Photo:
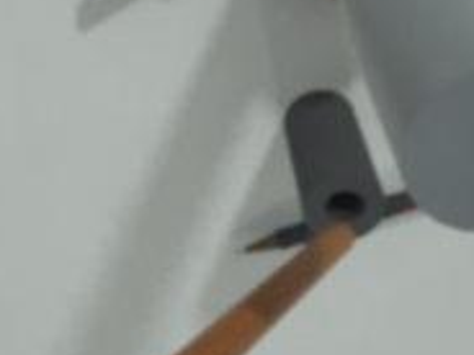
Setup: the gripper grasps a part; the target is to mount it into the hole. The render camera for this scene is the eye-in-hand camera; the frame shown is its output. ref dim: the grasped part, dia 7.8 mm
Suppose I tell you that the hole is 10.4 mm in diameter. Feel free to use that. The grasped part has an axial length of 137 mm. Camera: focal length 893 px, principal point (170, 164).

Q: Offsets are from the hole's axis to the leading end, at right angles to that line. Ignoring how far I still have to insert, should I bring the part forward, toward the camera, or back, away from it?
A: I should bring it back.

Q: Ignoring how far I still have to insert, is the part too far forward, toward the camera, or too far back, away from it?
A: It's too far forward.

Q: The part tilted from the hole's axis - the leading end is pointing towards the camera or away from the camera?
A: away

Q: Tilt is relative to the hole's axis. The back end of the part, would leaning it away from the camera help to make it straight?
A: Yes

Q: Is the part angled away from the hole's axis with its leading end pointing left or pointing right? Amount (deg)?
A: right, 17°

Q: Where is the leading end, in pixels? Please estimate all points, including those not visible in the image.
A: (350, 227)

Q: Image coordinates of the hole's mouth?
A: (344, 208)

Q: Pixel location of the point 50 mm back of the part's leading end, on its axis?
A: (290, 282)

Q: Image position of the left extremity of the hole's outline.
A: (325, 213)

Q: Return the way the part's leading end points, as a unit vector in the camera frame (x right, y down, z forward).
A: [0.43, -0.16, 0.89]

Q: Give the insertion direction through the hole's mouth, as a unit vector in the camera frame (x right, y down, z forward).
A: [-0.01, -0.54, 0.84]

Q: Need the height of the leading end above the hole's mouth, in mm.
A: 11.8 mm

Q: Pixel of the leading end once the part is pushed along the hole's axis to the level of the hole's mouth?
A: (343, 200)
